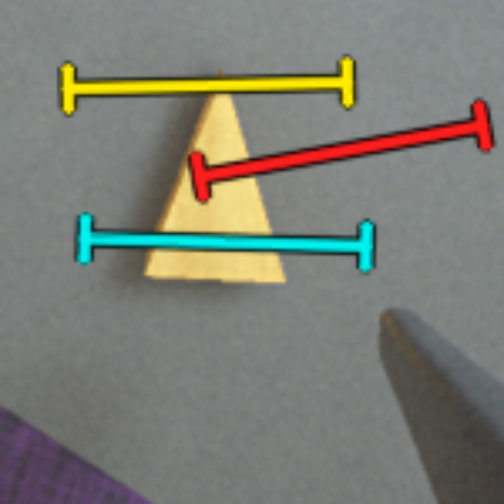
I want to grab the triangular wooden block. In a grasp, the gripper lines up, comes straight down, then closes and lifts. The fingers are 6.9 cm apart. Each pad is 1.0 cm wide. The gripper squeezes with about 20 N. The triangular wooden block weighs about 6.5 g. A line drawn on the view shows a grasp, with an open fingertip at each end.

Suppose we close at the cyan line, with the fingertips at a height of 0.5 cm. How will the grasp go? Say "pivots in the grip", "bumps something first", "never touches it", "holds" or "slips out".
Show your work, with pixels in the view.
Open fingertips: (85, 238) and (366, 246)
Way in: clear.
The fingers overlap it by 0.8 cm from their tips.
Width at the pads: 3.1 cm
Once gripped, the pads press on it about 20° from head-on.
Weight: about 6.5 g
Center of mass: (216, 201), 1.1 cm horizontally from the middle of where it's gripped
The pads can hold that.
Answer: holds
